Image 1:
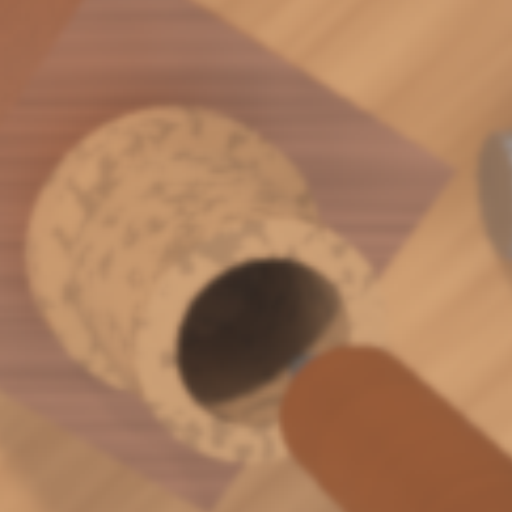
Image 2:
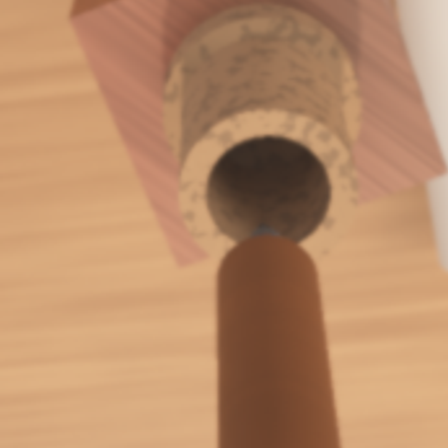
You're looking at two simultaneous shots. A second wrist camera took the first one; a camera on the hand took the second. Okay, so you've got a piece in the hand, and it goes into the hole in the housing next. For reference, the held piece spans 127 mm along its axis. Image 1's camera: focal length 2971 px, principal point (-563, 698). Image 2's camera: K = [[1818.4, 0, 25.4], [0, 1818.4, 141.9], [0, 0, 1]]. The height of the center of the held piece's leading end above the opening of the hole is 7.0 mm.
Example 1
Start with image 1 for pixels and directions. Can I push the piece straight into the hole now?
Yes. It's lined up and straight, so push it straight in.
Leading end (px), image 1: (297, 361)
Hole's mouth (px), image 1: (262, 342)
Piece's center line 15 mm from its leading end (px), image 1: (367, 429)
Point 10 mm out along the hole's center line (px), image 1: (305, 385)
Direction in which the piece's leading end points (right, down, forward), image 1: [-0.01, -0.38, 0.93]
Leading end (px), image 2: (263, 227)
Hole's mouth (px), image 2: (268, 193)
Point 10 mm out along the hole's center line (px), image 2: (271, 236)
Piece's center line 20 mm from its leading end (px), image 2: (270, 327)
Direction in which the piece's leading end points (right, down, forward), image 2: [0.09, -0.35, 0.93]
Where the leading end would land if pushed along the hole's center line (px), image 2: (261, 197)
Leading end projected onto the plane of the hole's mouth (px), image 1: (267, 332)
